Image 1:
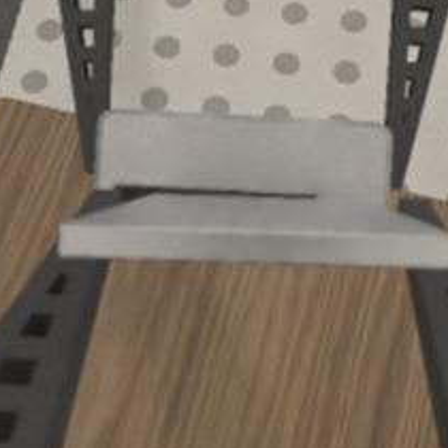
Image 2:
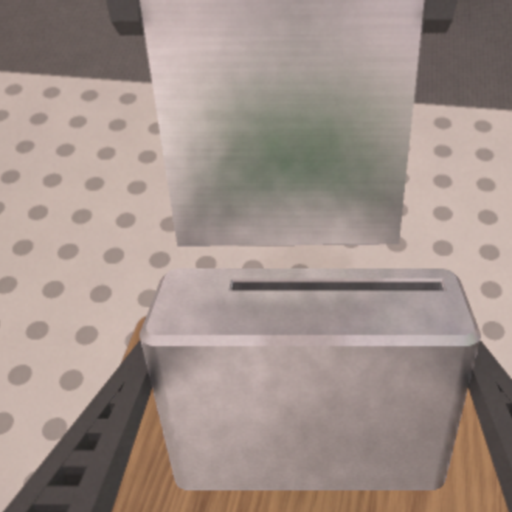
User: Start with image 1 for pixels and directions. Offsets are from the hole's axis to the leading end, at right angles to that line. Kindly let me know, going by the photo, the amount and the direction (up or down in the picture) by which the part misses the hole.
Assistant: Down, 1.4 mm
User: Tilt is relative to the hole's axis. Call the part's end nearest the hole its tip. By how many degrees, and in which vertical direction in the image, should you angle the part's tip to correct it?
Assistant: 4° down
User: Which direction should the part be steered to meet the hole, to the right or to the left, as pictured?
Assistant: It should be steered to the left.
